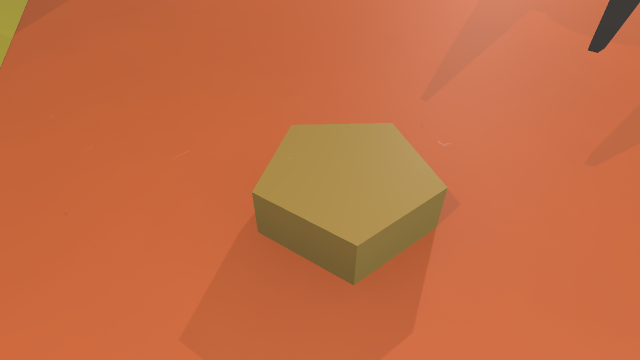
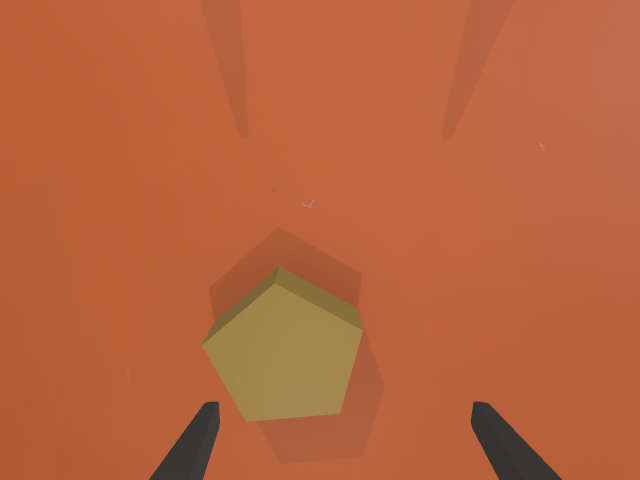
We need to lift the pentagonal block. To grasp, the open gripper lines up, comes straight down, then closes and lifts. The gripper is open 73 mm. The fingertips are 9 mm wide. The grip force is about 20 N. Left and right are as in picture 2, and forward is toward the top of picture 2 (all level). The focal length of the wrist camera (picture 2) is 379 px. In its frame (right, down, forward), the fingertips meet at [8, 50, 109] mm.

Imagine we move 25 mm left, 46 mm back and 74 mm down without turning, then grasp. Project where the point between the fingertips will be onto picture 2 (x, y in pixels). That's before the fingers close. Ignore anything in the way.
[284, 386]

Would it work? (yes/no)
yes

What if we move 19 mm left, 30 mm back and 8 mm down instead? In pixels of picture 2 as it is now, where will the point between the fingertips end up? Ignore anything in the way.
[284, 470]
